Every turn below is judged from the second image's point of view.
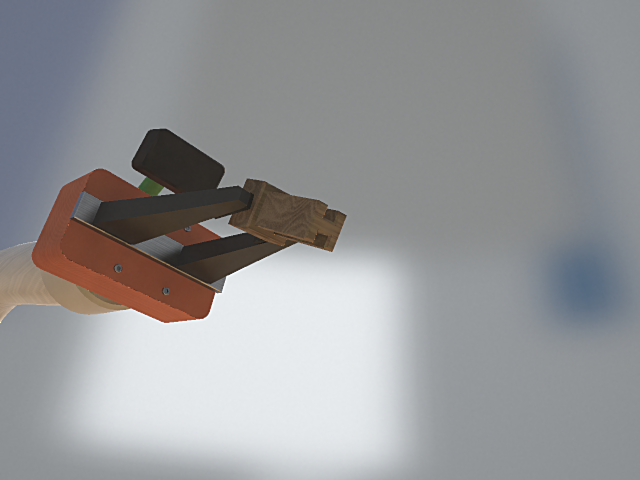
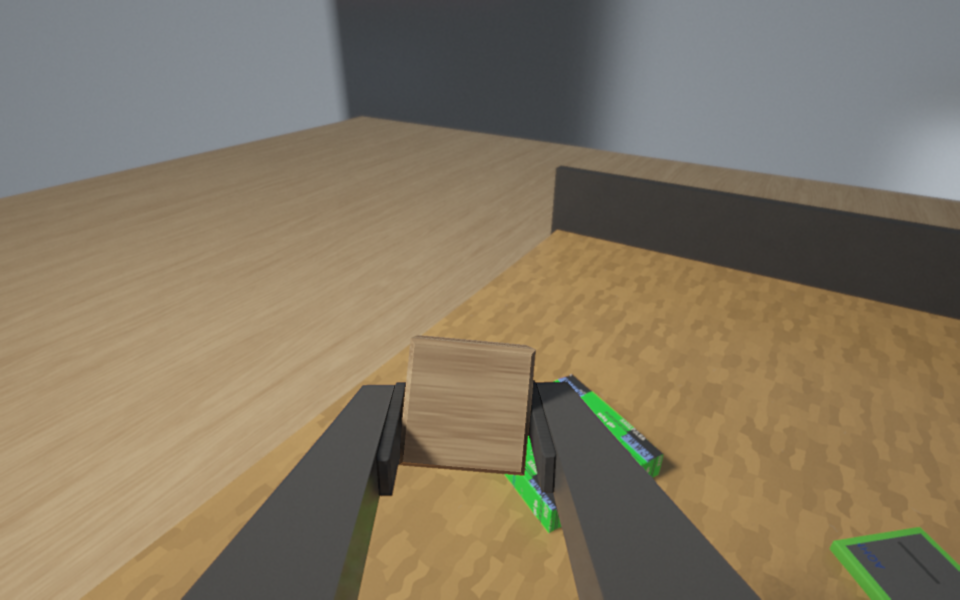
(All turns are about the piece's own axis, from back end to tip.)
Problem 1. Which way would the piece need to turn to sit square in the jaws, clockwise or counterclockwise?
counterclockwise
